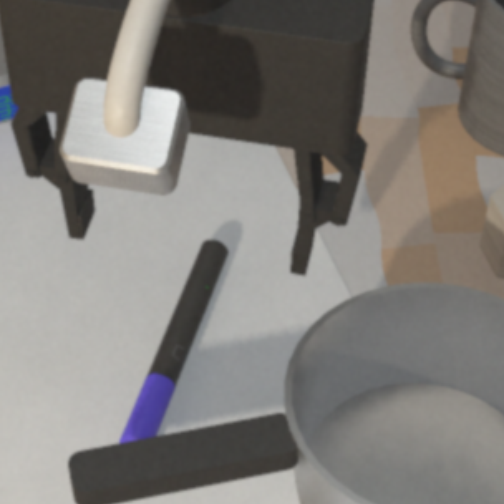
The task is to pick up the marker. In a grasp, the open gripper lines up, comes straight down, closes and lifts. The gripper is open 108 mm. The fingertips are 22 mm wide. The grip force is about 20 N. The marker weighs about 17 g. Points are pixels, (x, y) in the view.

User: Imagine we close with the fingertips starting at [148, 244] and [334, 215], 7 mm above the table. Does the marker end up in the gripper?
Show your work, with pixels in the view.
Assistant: Way in: clear.
The fingers overlap it by 7 mm from their tips.
They only catch its edge, so the first finger pushes it aside.
Answer: No.
